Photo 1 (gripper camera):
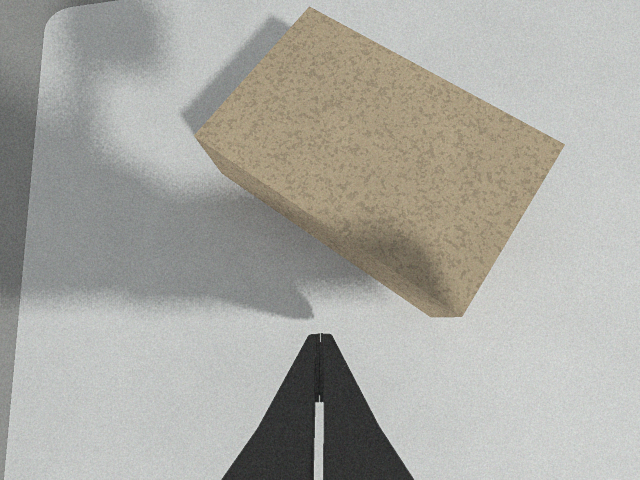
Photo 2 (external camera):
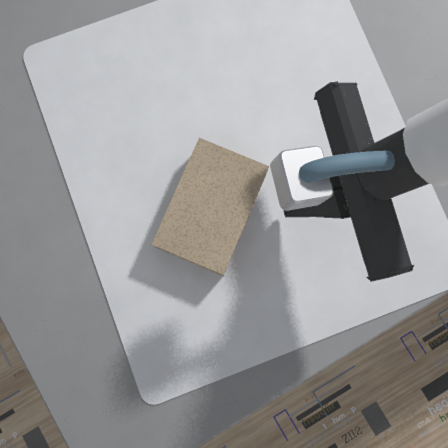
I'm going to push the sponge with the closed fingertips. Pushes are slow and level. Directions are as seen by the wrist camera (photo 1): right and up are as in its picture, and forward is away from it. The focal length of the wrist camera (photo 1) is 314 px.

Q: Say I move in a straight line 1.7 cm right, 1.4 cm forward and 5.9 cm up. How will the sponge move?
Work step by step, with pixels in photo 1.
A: The push goes from (320, 337) to (361, 183).
In photo 1, it goes mostly up.
The center of mass is at (369, 161). Projected to the push's height, it's at (368, 167).
The push's line passes through the center of mass.
Pushing up, through the center of mass, slides it with almost no turn.
Answer: It slides along with almost no turn.

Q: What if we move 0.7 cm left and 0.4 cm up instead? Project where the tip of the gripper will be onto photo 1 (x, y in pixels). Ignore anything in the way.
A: (299, 327)

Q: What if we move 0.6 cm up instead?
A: (320, 322)

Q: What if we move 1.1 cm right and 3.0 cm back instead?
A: (360, 371)
